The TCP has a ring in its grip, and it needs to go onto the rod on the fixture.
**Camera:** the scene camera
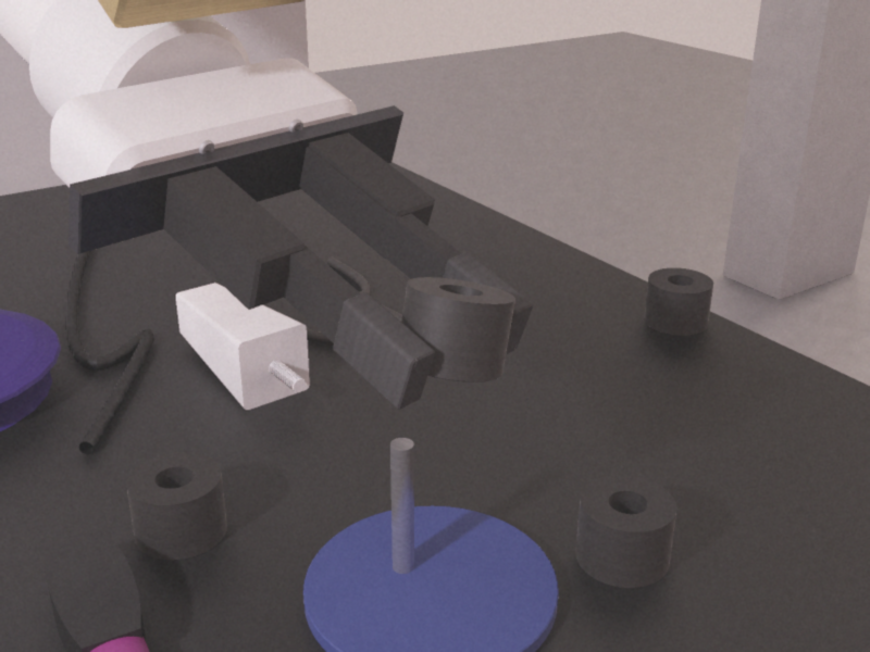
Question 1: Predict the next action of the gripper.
Swing the ring's rear end 8° left and 13° toward the camera, pivoting on its lower end. Shift the ring 13.3 mm left. Then guide it straight on.
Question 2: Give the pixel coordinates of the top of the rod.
(402, 444)
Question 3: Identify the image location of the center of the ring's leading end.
(449, 365)
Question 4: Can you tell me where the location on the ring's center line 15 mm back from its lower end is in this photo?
(457, 313)
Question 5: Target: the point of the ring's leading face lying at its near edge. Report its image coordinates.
(452, 380)
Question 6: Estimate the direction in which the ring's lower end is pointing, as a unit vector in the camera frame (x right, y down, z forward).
[-0.15, 0.96, 0.23]
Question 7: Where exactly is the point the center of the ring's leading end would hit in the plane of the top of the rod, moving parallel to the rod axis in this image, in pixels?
(448, 446)
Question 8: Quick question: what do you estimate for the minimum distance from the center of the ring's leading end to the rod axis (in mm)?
13.4
